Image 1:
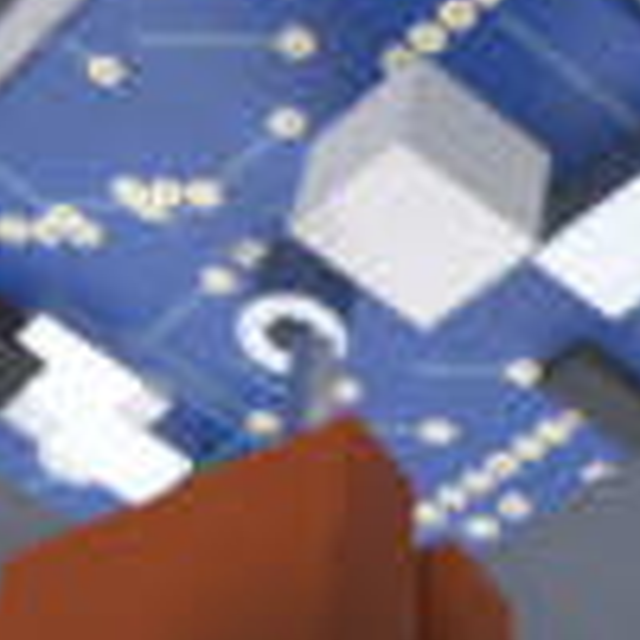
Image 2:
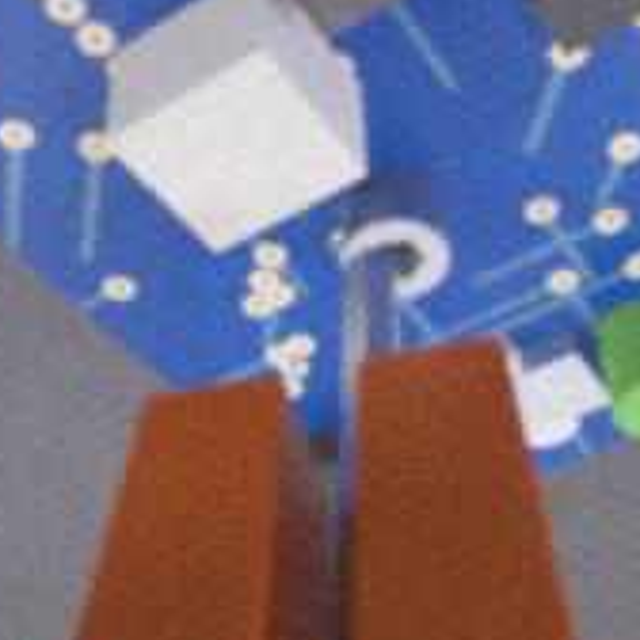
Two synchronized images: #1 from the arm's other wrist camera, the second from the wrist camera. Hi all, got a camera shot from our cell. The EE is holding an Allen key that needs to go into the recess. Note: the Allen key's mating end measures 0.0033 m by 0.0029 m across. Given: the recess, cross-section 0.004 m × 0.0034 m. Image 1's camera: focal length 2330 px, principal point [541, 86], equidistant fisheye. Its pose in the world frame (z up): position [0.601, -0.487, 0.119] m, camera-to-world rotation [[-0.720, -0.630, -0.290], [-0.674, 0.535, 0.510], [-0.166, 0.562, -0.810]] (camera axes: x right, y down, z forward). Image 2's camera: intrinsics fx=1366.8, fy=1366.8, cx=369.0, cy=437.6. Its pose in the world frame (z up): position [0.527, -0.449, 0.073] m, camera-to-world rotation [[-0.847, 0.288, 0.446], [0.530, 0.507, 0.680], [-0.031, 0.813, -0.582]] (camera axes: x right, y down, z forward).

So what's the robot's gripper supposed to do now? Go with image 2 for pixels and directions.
Swing the Allen key's back end 2.6 deg right and 8.6 deg farther from the camera, pivoting on its tip. Twist it 23.6 deg counterclockwise, as seen from its back end. Shift the Allen key 1.5 mm right and 2.7 mm farther from the camera. Then guide it straight in.

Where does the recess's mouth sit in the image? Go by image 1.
[291, 335]

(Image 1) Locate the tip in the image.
[313, 346]

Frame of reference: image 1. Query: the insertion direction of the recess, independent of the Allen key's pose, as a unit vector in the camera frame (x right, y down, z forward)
[0.10, -0.62, 0.78]

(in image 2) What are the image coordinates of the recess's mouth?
[395, 260]

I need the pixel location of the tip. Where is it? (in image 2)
[371, 266]

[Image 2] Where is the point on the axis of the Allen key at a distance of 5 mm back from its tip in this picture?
[371, 317]

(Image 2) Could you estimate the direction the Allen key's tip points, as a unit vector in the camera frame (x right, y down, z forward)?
[0.01, -0.68, 0.73]

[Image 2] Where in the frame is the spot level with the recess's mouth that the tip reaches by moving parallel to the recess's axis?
[369, 230]

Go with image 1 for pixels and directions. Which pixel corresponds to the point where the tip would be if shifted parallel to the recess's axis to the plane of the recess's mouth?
[322, 311]
